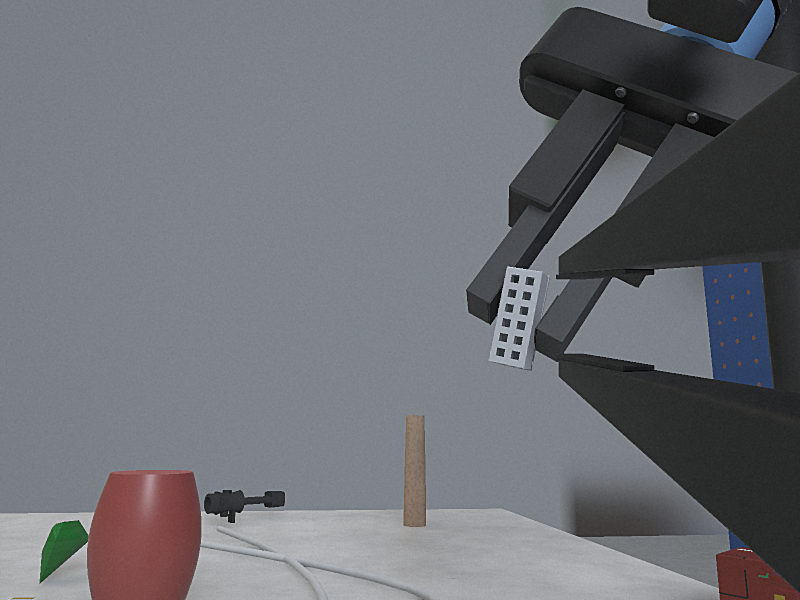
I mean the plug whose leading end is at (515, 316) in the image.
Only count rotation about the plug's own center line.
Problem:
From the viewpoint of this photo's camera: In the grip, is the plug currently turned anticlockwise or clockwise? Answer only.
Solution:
Anticlockwise
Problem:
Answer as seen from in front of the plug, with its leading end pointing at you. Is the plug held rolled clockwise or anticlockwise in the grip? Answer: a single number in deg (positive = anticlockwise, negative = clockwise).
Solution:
18.0
